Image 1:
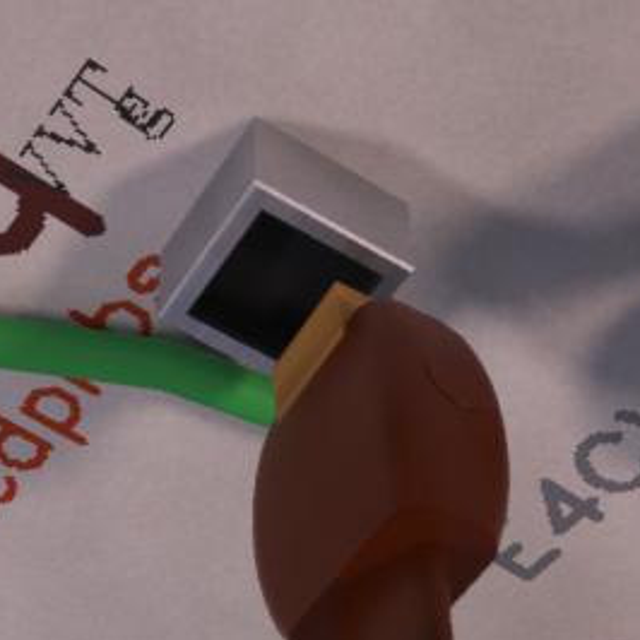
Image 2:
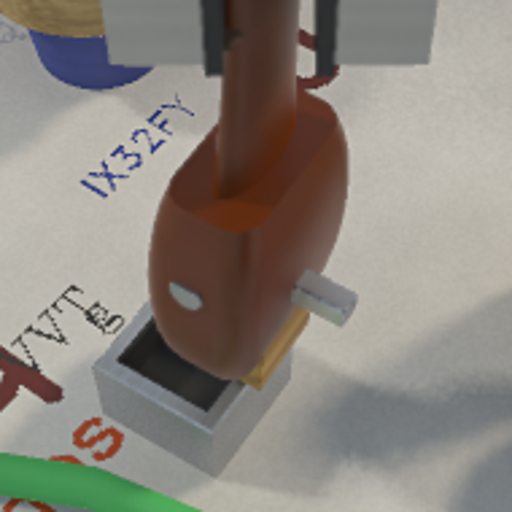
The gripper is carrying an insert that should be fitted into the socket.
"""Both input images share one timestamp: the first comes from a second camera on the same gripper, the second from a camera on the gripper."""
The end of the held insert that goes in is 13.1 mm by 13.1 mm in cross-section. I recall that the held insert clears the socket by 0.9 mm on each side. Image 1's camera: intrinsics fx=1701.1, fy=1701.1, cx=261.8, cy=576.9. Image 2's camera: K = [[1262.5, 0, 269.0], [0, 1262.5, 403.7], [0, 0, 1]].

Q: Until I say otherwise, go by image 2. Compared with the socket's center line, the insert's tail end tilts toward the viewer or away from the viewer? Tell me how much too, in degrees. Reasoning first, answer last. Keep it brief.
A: Tip at (244, 337)
50 mm back along its center line: (259, 78)
If it were straight, that would be at (233, 73)
The difference has a component of 6.9 px toward the viewer
At about 6.99 px/mm, that's 6.9 / 6.99 = 1.0 mm
Its tail end leans asin(1.0 / 50) = 1° that way, so its tip points away from the viewer
Answer: Toward, 1 degree
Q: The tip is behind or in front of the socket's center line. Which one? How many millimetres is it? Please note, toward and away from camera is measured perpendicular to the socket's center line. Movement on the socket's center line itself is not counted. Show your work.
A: Image 2: tip at (244, 337), socket at (192, 346)
Image 1: tip at (353, 346), socket at (284, 295)
Let g be the gap along the axis, d the offset away from image 2's camera, and s the offset to the right in image 2
s ≈ 7.3 mm
In image 2 it looks 0.6 mm out along the axis: 0.55 g + 0.84 d - 0.03 s = 0.6
In image 1 it looks 5.5 mm out along the axis: 0.56 g - 0.83 d - 0.06 s = 5.5
Solving: g = 6.1 mm, d = -3.0 mm
Answer: In front, 3.0 mm
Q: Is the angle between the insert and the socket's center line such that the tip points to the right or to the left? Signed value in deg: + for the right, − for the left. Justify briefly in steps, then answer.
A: Tip at (244, 337)
50 mm back along its center line: (259, 78)
If it were straight, that would be at (233, 73)
The difference has a component of 25.3 px to the right
At about 9.56 px/mm, that's 25.3 / 9.56 = 2.6 mm
Its tail end leans asin(2.6 / 50) = 3° that way, so its tip points to the left
Answer: -3
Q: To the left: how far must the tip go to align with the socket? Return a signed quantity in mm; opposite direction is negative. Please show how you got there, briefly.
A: Tip at (244, 337), socket at (192, 346)
Gap along the axis ≈ 6.1 mm
Pushed straight in, it lands at (244, 360)
Its miss has a component of 51.0 px to the right
Scale that way ≈ 6.98 px/mm
Offset = 51.0 / 6.98 = 7.3 mm
Answer: 7.3
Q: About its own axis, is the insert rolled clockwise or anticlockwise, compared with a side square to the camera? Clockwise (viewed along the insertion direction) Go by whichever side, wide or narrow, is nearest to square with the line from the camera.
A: Clockwise
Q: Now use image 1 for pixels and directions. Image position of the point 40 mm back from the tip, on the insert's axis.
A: (393, 607)
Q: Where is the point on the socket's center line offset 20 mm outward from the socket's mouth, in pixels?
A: (285, 407)
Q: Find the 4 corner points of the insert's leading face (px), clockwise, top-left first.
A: (336, 281), (433, 327), (370, 406), (275, 364)
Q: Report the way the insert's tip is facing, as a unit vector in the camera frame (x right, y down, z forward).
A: [-0.05, -0.70, 0.71]
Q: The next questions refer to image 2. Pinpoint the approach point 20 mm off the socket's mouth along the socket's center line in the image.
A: (183, 262)
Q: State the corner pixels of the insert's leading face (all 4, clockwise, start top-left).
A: (229, 286), (305, 326), (258, 390), (181, 348)
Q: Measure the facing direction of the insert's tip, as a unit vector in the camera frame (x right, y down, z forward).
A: [-0.05, 0.49, 0.87]
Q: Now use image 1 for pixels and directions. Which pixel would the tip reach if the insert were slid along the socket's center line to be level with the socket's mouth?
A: (351, 313)
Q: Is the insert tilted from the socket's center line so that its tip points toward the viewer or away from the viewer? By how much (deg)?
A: Toward, 1 degree
